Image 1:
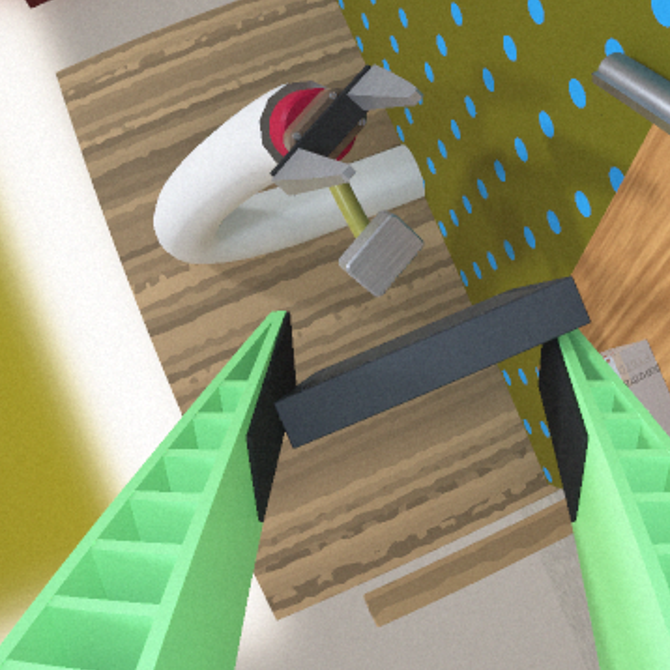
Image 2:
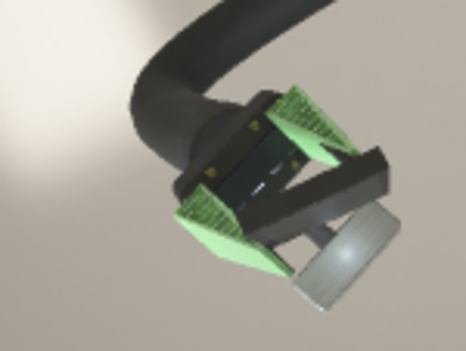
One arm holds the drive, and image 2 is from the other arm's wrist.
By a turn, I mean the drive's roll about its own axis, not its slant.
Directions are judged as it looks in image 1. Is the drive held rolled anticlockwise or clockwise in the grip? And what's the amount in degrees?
anticlockwise, 23°
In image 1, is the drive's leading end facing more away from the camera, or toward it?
away
